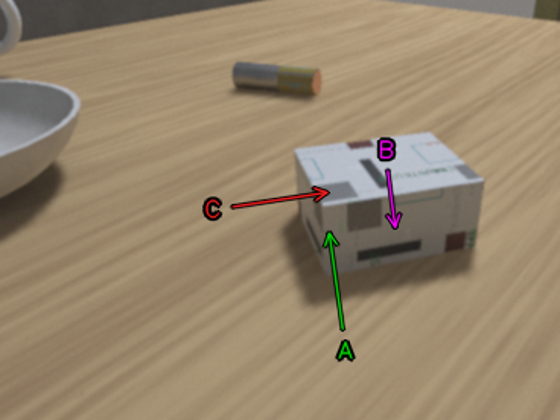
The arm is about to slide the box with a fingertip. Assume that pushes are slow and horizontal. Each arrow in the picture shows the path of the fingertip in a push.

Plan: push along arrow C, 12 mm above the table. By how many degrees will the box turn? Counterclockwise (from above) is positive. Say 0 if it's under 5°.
-13
